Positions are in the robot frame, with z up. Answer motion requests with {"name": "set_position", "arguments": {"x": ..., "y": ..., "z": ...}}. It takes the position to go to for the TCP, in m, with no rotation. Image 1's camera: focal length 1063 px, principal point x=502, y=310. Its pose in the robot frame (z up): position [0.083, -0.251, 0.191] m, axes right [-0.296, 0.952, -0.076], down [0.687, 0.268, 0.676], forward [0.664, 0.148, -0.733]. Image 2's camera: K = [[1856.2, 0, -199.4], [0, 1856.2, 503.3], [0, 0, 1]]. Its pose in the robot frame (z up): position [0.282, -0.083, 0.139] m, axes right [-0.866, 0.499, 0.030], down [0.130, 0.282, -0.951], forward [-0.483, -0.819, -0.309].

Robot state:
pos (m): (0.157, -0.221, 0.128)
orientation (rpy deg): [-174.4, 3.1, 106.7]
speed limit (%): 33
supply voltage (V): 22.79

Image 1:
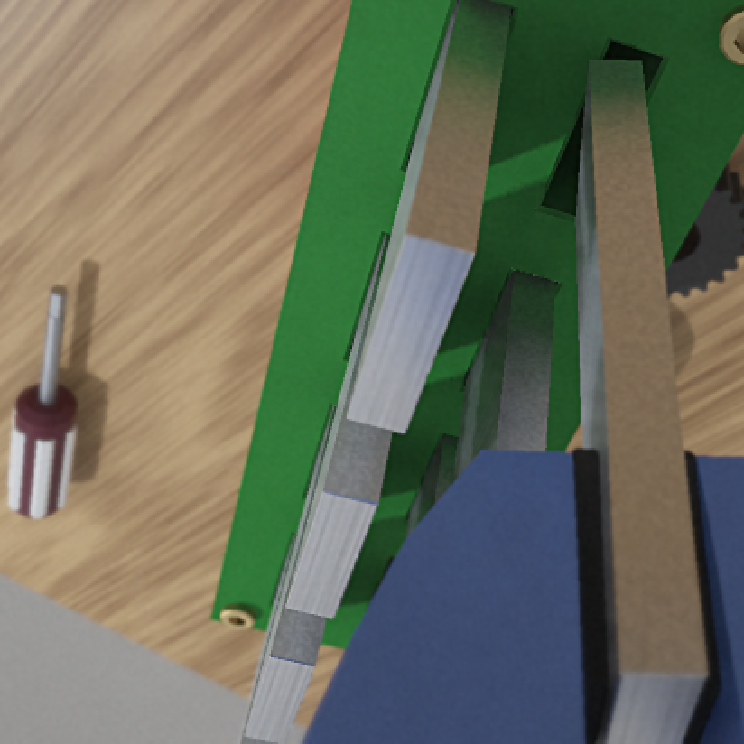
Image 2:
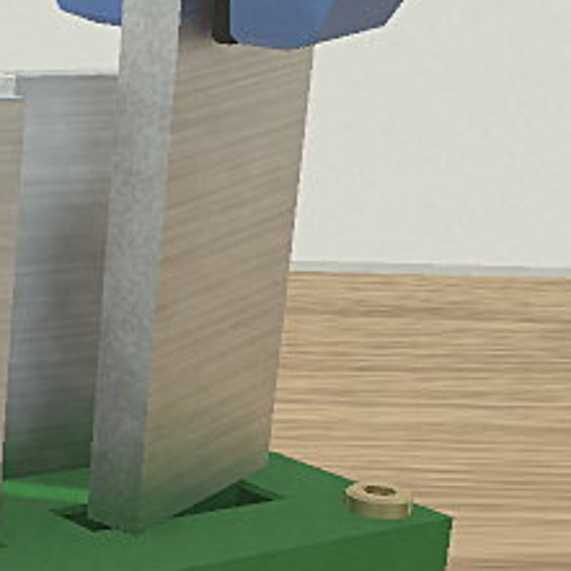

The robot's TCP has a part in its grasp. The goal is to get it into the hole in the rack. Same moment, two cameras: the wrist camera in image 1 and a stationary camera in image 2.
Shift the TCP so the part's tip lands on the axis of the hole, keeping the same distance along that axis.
{"name": "set_position", "arguments": {"x": 0.157, "y": -0.222, "z": 0.128}}
